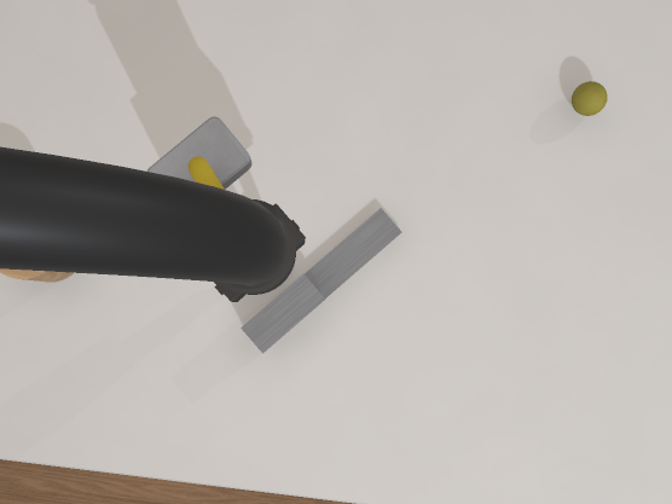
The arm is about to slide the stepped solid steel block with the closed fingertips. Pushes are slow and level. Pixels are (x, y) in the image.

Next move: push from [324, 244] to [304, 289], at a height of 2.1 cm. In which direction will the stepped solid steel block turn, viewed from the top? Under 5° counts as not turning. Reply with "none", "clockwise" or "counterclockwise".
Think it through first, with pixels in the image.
In the image, it goes mostly down.
The center of mass is at [300, 298].
The push's line passes through the center of mass.
Pushing down, through the center of mass, slides it with almost no turn.
Answer: none
